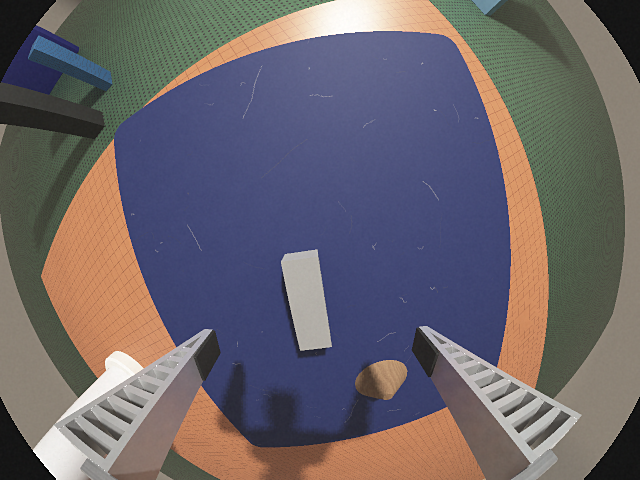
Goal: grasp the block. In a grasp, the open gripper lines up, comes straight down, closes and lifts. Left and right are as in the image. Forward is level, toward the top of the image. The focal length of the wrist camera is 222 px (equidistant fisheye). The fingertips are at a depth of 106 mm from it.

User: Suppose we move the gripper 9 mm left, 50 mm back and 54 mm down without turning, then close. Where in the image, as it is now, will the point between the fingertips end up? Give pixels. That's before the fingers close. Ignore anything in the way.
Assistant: (305, 354)

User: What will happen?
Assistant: The fingers miss it, and close on air.

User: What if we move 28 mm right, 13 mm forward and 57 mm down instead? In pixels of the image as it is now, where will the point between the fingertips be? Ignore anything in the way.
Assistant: (353, 283)

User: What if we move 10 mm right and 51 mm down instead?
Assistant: (328, 303)

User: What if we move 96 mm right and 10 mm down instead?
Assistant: (462, 321)

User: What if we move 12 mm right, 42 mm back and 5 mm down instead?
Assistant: (335, 390)

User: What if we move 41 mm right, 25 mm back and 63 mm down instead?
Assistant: (364, 322)

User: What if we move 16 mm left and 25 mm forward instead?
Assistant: (281, 305)

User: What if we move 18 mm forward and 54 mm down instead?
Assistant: (315, 279)
